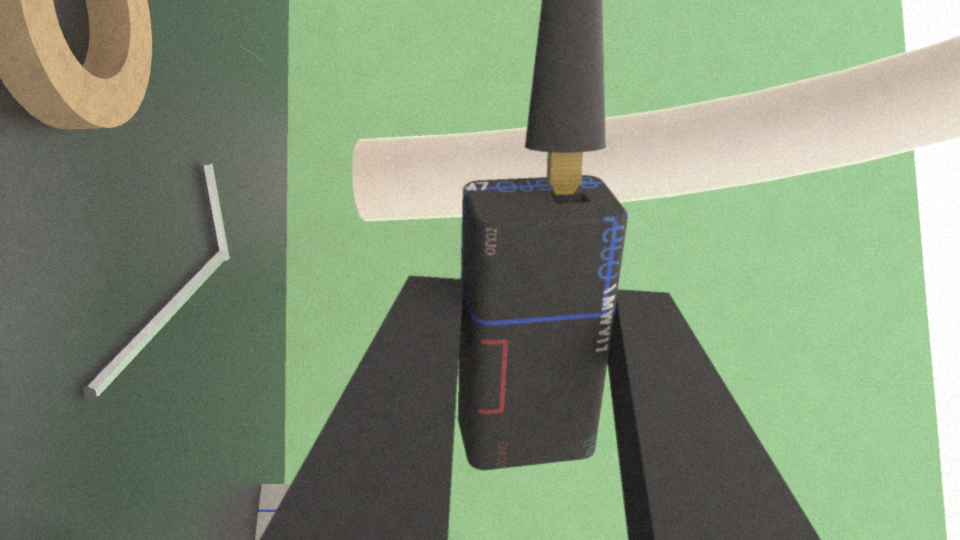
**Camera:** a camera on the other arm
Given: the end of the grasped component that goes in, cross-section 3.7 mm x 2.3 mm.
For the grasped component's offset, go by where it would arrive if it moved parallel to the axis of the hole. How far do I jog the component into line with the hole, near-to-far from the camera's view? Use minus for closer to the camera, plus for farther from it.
-0.6 mm

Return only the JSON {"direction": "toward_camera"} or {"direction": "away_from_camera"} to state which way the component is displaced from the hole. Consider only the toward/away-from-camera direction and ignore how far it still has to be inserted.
{"direction": "away_from_camera"}

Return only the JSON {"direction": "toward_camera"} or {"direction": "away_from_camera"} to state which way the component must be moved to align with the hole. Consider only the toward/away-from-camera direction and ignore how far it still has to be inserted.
{"direction": "toward_camera"}

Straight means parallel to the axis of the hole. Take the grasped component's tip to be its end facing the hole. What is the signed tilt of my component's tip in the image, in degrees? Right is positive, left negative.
3°

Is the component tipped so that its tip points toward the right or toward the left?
Its tip points toward the right.

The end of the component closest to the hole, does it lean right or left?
It leans right.

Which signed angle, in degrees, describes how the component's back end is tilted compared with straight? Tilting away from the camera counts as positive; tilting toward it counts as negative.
+9°

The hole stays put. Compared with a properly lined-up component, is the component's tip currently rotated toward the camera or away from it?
The tip is rotated 9° toward the camera.

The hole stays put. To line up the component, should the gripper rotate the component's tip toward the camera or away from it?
Rotate the tip 9° away from the camera.

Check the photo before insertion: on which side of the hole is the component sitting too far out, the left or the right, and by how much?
The left, 0.8 mm
